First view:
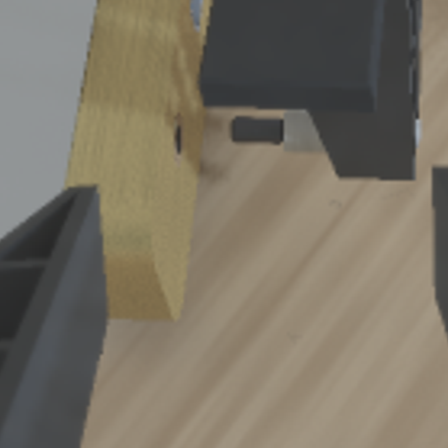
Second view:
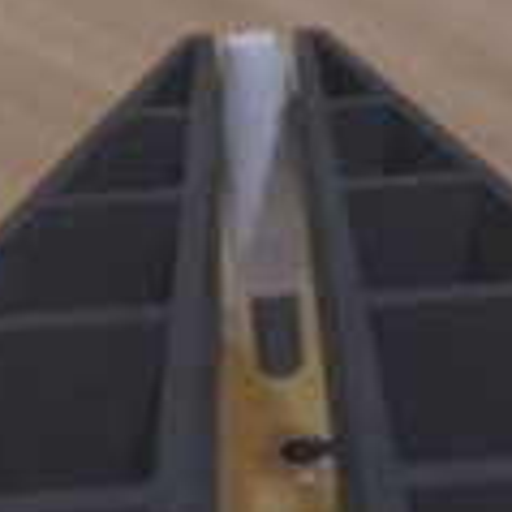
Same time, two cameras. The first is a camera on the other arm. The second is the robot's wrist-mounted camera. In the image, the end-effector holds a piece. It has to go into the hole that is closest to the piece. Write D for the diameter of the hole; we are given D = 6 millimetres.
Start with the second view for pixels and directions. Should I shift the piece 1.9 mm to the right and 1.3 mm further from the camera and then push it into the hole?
Yes. It's already straight, so go ahead.
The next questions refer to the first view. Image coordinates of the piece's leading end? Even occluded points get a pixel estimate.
[231, 129]
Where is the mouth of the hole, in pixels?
[178, 140]
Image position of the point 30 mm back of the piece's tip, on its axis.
[378, 132]
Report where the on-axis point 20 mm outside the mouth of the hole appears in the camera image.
[275, 142]
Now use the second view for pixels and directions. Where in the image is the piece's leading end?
[281, 371]
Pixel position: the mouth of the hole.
[305, 450]
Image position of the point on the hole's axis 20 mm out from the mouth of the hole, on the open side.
[291, 288]
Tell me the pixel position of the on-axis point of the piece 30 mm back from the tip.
[257, 114]
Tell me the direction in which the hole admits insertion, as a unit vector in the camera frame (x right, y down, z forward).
[0.07, 0.97, 0.21]
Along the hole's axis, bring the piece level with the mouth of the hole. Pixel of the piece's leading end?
[289, 458]
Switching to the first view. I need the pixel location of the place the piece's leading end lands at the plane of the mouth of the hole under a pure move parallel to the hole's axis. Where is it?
[178, 128]
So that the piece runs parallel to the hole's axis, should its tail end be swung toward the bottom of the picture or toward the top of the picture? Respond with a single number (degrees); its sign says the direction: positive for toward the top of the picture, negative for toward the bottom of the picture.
0.1
